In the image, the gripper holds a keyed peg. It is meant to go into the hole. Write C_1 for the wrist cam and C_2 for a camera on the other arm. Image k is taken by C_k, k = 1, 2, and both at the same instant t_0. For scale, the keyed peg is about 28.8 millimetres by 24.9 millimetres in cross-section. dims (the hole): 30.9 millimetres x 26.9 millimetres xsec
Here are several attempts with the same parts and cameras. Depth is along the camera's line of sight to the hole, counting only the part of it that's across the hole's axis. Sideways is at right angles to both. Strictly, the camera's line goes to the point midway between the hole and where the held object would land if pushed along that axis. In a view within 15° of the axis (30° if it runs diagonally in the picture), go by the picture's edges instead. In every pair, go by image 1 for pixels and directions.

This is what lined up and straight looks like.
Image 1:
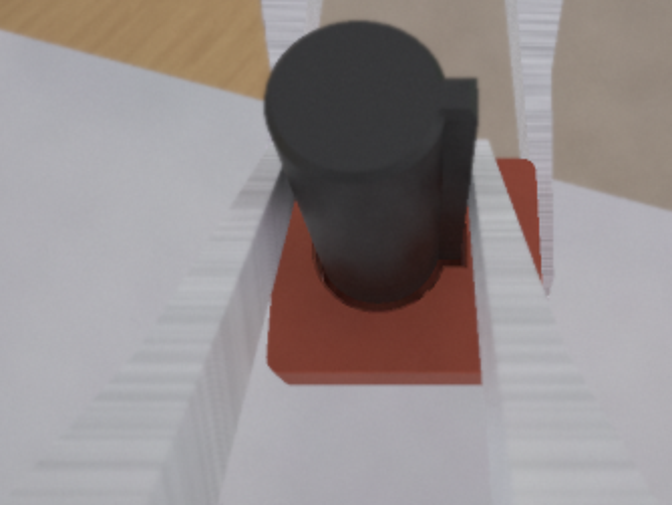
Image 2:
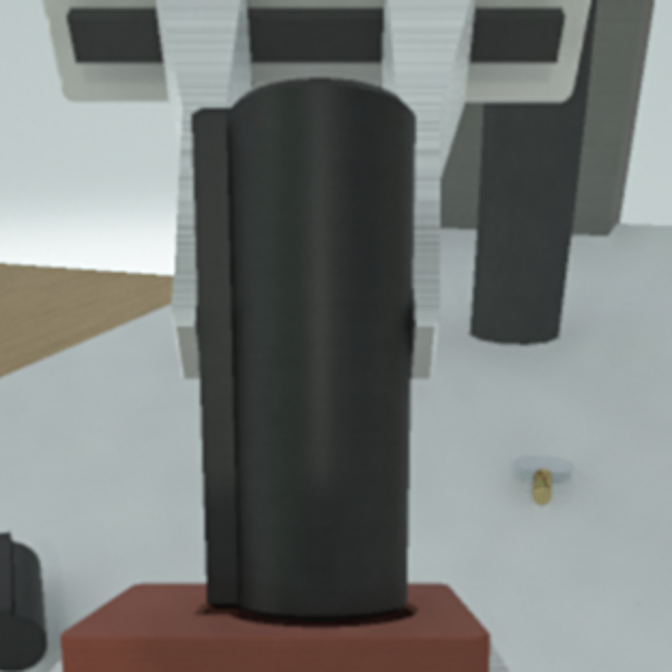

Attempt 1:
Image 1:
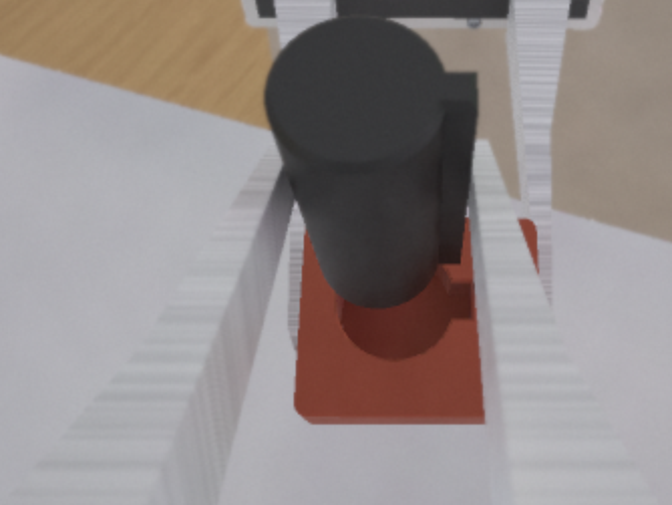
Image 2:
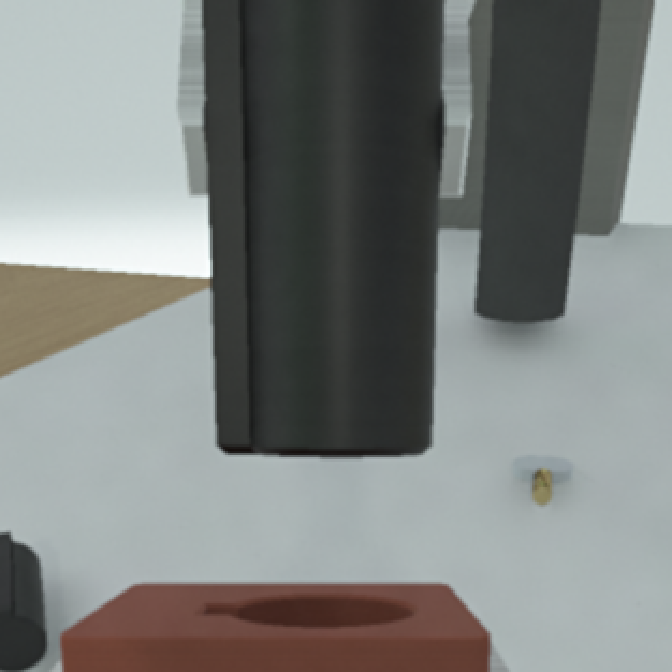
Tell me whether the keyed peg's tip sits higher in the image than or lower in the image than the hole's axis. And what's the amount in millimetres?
4.5 mm higher
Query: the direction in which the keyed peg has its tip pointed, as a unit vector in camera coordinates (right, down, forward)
[-0.01, 0.43, 0.91]

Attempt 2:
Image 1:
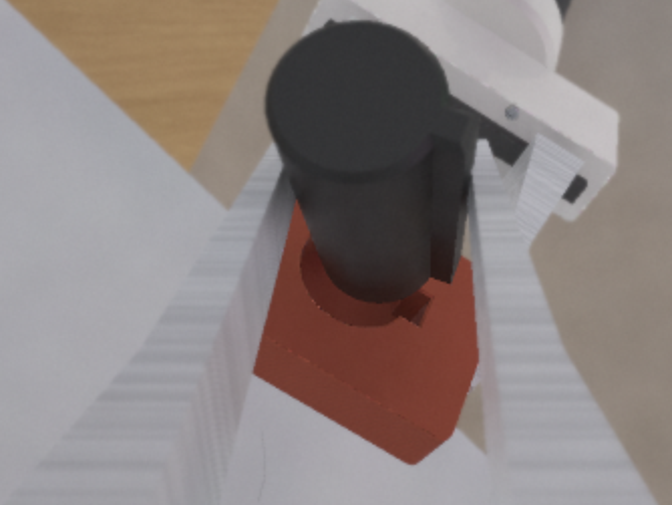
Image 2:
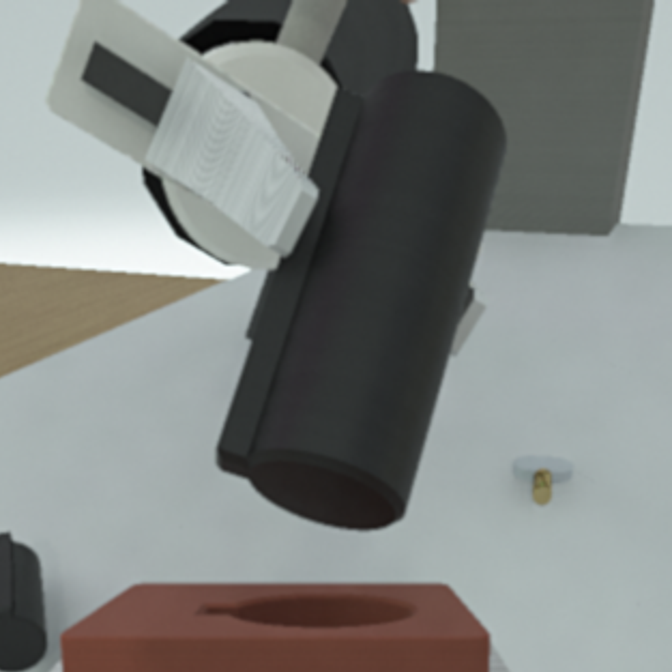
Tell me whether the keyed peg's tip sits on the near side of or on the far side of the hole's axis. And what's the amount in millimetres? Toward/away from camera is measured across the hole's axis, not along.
3.4 mm to the near side
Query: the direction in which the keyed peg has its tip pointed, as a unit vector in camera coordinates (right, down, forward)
[-0.01, 0.39, 0.92]
